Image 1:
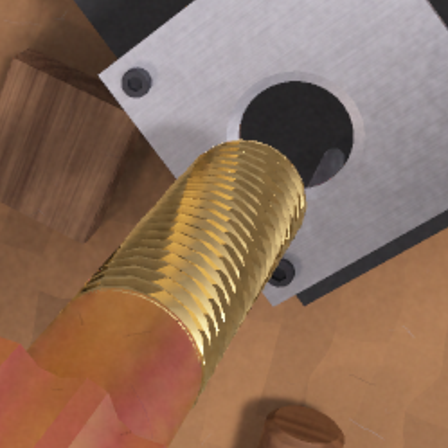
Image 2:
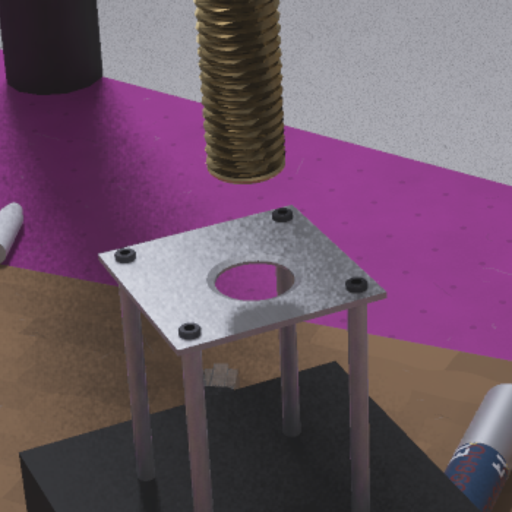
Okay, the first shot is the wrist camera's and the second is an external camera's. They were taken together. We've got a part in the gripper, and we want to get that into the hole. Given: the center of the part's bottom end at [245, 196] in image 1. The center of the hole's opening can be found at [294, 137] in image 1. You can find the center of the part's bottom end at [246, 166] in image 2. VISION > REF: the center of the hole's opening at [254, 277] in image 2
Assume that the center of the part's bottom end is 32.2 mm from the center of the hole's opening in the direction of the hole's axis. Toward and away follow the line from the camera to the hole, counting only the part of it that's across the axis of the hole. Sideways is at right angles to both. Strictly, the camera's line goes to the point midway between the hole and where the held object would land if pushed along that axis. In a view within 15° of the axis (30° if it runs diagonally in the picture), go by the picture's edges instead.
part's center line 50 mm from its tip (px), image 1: [147, 329]
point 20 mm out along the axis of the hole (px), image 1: [273, 172]
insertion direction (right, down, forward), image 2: [0.05, 0.85, 0.53]
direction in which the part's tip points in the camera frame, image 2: [0.05, 0.83, 0.56]
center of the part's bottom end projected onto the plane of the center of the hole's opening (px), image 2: [252, 281]
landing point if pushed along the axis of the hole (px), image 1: [282, 137]

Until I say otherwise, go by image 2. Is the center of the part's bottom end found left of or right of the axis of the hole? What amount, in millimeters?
left, 0.5 mm

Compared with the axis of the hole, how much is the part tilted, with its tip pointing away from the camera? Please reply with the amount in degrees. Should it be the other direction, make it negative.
2.3

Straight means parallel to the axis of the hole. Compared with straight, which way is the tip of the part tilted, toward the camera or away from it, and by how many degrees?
Away from the camera, 2.3°

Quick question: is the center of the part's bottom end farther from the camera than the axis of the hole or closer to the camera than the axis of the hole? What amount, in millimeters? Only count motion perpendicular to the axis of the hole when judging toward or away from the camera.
closer, 2.1 mm

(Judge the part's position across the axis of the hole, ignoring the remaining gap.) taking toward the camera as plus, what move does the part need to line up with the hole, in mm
-2.1 mm

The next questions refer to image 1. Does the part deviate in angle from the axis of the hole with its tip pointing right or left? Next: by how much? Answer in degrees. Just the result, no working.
right, 1.8°

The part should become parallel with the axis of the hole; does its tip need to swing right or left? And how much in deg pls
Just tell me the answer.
left, 1.8°

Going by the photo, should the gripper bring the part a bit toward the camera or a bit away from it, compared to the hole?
A bit toward the camera, 1.0 mm.

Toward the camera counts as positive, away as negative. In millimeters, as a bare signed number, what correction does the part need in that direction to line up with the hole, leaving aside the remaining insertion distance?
1.0
